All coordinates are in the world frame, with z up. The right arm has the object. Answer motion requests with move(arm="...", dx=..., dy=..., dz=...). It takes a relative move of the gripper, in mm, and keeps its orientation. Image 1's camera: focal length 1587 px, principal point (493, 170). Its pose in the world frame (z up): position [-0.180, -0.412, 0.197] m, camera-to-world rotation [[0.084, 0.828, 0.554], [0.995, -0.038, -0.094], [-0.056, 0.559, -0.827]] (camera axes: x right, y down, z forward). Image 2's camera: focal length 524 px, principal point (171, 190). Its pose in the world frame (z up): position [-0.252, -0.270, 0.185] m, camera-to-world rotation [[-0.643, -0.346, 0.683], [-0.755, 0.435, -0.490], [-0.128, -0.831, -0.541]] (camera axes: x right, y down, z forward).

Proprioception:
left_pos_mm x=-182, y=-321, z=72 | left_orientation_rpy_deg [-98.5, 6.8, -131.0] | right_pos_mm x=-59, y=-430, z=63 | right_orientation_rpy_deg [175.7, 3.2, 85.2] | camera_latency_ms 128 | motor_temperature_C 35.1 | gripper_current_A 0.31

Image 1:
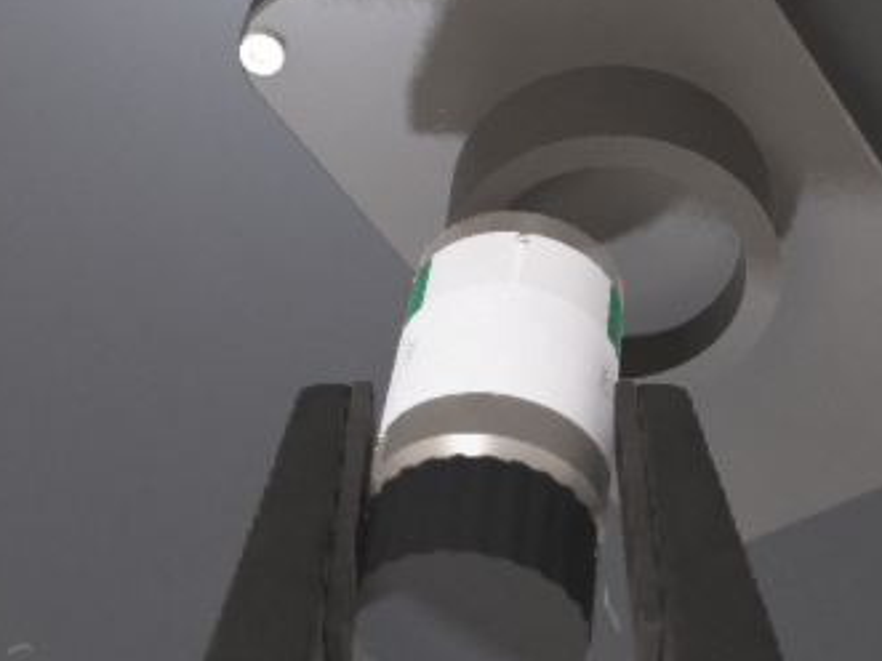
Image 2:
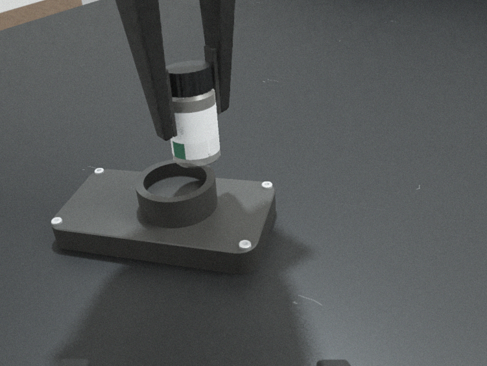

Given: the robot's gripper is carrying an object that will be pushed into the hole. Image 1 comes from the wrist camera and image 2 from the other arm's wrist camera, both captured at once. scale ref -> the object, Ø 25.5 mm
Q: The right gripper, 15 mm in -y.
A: move(arm="right", dx=0, dy=-15, dz=0)

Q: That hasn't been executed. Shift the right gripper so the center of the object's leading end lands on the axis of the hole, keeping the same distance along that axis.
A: move(arm="right", dx=8, dy=11, dz=0)
